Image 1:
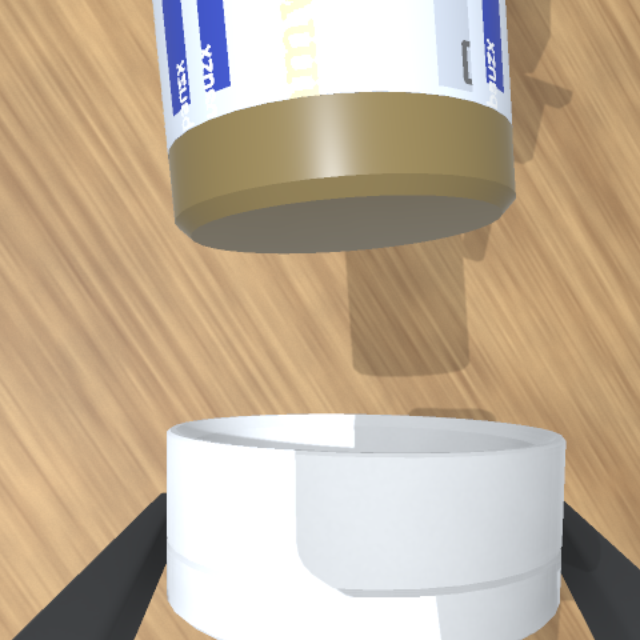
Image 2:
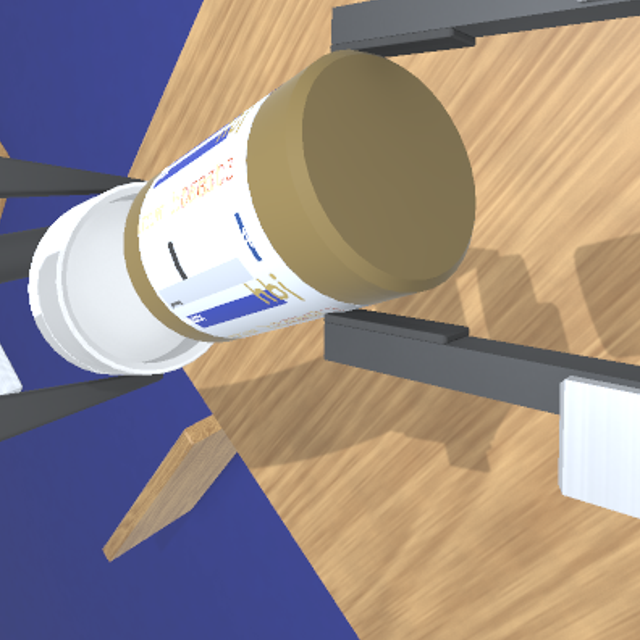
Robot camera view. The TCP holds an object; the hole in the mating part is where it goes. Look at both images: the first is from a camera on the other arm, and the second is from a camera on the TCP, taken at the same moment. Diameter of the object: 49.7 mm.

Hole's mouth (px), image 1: [365, 428]
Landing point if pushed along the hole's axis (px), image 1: [343, 427]

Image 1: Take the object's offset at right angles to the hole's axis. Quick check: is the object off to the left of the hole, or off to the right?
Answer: It's off to the left.
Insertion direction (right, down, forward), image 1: [-0.02, 1.00, 0.06]

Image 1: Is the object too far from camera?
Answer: Yes

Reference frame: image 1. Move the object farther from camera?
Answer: No
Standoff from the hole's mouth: 29.6 mm
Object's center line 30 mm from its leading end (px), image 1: [330, 21]
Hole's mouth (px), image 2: [156, 274]
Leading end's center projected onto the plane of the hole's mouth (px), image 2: [159, 263]
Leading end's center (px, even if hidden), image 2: [210, 250]
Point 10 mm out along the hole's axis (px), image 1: [367, 361]
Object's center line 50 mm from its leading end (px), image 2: [323, 197]
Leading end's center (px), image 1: [347, 230]

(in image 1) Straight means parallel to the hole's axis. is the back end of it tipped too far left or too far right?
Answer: left

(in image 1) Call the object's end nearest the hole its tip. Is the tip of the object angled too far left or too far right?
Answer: Too far right
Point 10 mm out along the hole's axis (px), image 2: [172, 271]

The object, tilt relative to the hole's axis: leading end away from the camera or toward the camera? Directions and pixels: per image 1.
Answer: Away

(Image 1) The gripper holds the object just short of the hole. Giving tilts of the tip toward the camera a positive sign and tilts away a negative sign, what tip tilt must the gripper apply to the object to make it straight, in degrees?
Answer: +2°
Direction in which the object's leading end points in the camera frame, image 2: [-0.65, 0.30, 0.70]
